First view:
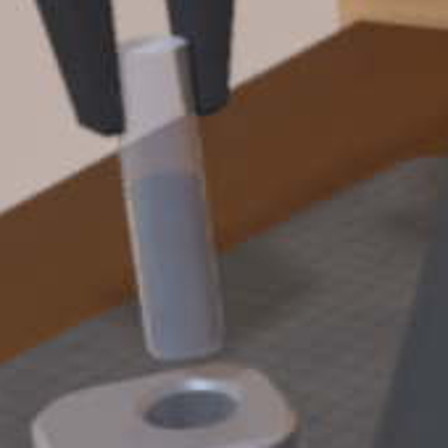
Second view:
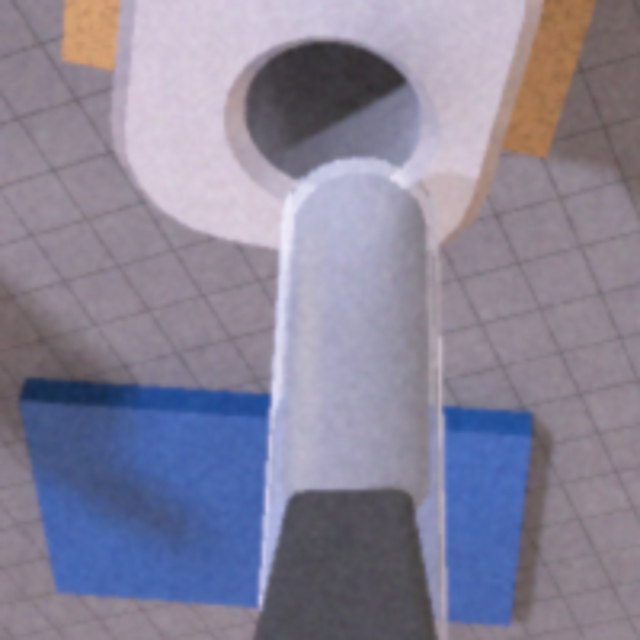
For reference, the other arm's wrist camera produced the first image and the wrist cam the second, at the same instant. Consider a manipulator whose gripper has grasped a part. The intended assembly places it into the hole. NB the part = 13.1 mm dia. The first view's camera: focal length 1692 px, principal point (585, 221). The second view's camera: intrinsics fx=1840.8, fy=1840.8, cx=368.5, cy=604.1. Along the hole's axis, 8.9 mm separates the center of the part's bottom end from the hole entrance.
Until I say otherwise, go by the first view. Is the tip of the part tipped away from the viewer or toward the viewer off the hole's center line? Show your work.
Tip at (187, 347)
50 mm back along its center line: (148, 66)
If it were straight, that would be at (160, 70)
The difference has a component of 5.8 px away from the viewer
At about 1.72 px/mm, that's 5.8 / 1.72 = 3.4 mm
Its tail end leans asin(3.4 / 50) = 4° that way, so its tip points toward the viewer
Answer: toward

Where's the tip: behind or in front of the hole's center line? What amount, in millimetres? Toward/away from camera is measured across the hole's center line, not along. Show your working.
The first view: tip at (187, 347), hole at (190, 402)
The second view: tip at (360, 214), hole at (331, 129)
Let g be the gap along the axis, d the offset away from the first view's camera, and s the offset to the right in the first view
s ≈ 0.3 mm
In the first view it looks 9.6 mm out along the axis: 0.89 g + 0.46 d = 9.6
In the second view it looks 3.5 mm across the axis (right is positive): 0.97 d - 0.24 s = 3.5
Solving: g = 8.9 mm, d = 3.7 mm
Answer: behind, 3.7 mm

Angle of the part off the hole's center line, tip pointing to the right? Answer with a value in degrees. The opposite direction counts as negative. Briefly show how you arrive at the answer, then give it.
Tip at (187, 347)
50 mm back along its center line: (148, 66)
If it were straight, that would be at (160, 70)
The difference has a component of 11.7 px to the left
At about 6.31 px/mm, that's 11.7 / 6.31 = 1.9 mm
Its tail end leans asin(1.9 / 50) = 2° that way, so its tip points to the right
Answer: 2
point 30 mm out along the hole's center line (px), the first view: (175, 243)
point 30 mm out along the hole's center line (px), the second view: (292, 375)
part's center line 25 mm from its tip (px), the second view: (356, 429)
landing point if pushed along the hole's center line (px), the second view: (369, 147)
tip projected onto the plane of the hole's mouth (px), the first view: (191, 393)
